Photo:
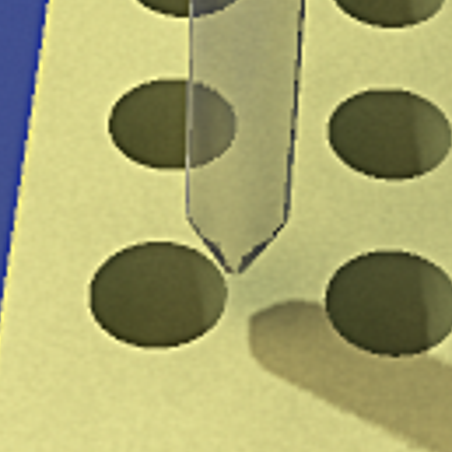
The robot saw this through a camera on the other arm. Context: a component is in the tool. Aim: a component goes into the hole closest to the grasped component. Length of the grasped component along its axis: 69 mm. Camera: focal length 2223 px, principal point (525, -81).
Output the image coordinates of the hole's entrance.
(158, 294)
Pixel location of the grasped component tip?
(235, 264)
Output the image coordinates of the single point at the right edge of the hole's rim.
(227, 295)
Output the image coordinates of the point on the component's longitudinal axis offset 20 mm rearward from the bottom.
(242, 114)
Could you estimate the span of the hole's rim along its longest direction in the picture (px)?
139
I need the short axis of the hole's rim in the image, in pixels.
107
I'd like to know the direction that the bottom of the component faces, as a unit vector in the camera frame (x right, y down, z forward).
[-0.12, 0.73, 0.67]
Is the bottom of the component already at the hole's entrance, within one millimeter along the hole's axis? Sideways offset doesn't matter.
no
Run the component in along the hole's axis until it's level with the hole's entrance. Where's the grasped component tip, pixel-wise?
(232, 309)
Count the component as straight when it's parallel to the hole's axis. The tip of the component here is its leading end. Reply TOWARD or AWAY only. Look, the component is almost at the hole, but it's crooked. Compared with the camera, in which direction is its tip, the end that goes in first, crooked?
AWAY
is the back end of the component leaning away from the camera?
no
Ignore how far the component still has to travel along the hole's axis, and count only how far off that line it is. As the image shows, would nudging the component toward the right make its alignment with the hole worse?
Yes
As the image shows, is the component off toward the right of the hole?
Yes
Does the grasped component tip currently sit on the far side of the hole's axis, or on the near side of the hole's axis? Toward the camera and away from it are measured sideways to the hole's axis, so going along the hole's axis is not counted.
near side
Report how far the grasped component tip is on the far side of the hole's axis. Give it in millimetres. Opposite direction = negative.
-2
